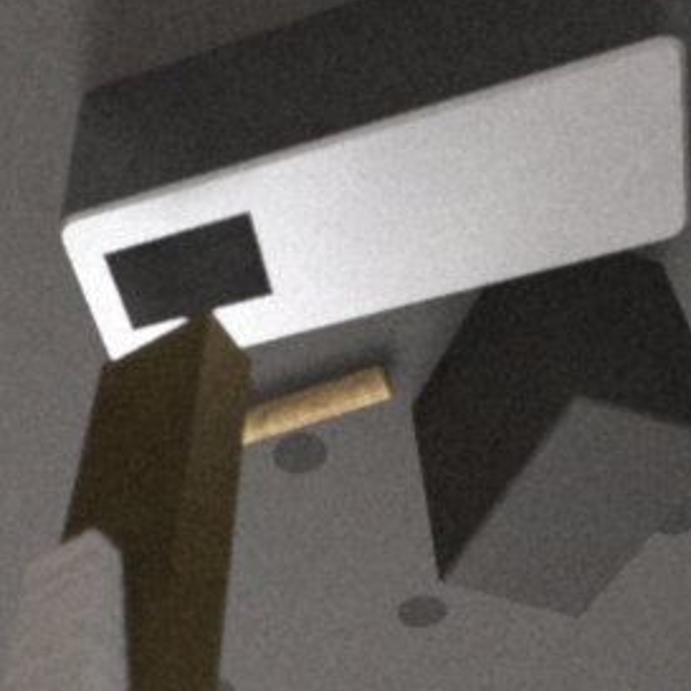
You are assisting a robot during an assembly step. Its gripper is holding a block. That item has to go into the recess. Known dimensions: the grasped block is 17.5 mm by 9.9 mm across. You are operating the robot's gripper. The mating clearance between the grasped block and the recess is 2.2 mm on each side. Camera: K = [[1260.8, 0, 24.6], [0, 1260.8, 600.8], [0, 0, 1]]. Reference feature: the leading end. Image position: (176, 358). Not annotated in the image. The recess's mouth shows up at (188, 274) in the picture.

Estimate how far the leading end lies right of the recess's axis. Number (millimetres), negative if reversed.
-1.2

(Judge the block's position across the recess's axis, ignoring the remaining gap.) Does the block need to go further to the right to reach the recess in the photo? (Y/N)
Y

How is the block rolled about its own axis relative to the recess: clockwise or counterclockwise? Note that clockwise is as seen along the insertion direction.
Counterclockwise

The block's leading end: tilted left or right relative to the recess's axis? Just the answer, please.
Right

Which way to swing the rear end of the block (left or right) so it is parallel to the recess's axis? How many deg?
Right, 4°

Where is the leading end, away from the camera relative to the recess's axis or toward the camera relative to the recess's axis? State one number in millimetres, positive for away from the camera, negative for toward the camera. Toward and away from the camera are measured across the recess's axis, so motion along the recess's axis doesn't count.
-0.1

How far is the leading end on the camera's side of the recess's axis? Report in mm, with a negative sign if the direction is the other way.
0.1
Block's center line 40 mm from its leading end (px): (139, 572)
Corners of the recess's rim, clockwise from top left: (100, 253), (250, 209), (275, 295), (131, 333)
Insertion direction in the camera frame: [0.11, -0.73, 0.68]
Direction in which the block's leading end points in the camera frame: [0.18, -0.73, 0.66]
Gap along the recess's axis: 20.6 mm
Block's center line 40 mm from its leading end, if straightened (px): (167, 571)
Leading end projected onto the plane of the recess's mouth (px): (180, 273)
